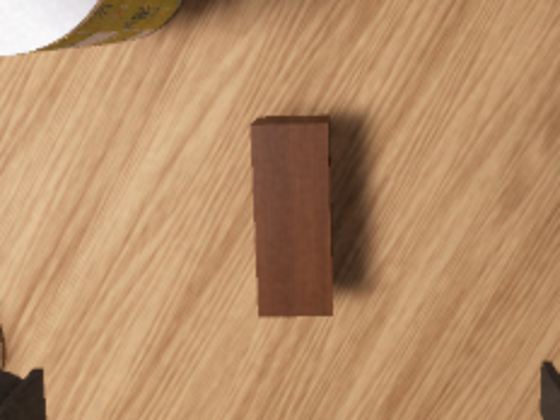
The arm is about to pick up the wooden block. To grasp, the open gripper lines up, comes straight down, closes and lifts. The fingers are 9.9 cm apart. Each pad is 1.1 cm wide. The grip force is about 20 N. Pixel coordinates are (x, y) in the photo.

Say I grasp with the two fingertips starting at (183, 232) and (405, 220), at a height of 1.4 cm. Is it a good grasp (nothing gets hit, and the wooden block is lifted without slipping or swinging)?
Yes
